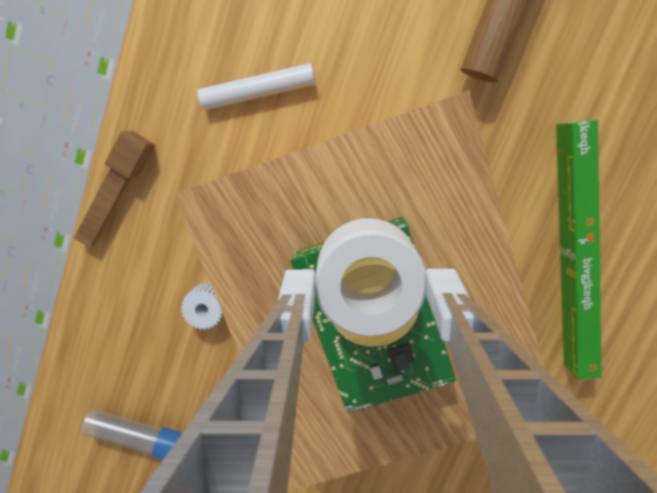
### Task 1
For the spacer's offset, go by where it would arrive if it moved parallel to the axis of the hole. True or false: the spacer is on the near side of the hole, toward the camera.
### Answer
True

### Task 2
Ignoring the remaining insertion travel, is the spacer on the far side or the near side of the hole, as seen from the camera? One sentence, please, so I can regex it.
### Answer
It is on the near side.

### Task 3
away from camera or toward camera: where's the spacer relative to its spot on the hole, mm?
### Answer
toward camera, 27.1 mm
